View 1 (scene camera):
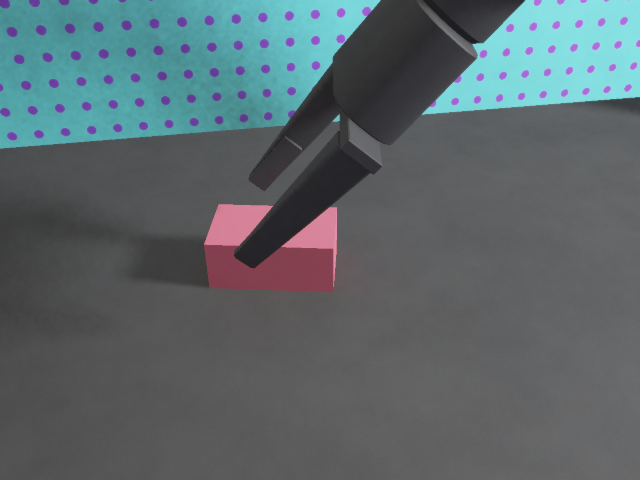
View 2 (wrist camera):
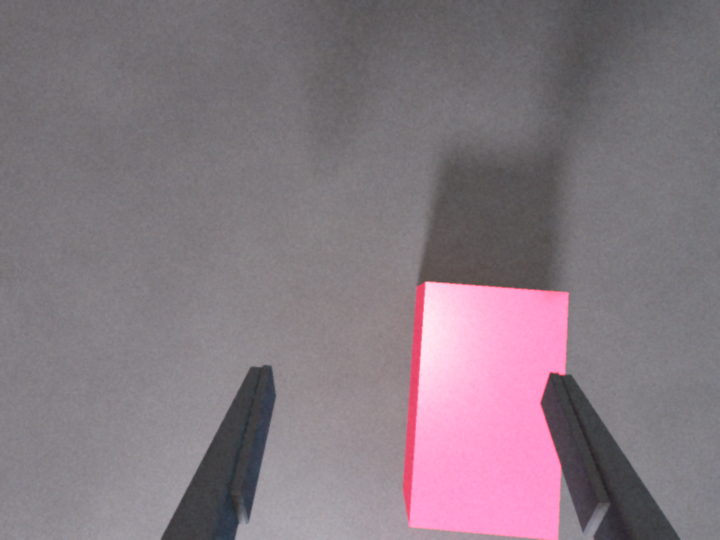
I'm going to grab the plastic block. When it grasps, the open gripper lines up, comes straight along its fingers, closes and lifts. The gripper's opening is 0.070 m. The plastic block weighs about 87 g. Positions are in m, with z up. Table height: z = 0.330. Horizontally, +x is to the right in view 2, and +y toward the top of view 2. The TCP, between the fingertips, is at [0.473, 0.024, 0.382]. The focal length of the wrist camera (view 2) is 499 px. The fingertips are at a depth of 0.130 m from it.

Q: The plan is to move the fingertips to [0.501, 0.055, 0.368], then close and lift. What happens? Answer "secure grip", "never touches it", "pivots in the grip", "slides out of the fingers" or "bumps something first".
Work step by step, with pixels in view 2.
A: Open fingertips: [382, 266] and [623, 271]
Their height above the table: 0.038 m
Way in: clear.
Between the pads: nothing. They close 0.005 m to the side of it.
Answer: never touches it

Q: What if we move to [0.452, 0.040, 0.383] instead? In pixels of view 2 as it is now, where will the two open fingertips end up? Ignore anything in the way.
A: [198, 320] and [465, 326]

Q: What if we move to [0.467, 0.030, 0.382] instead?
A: [252, 357] and [520, 364]
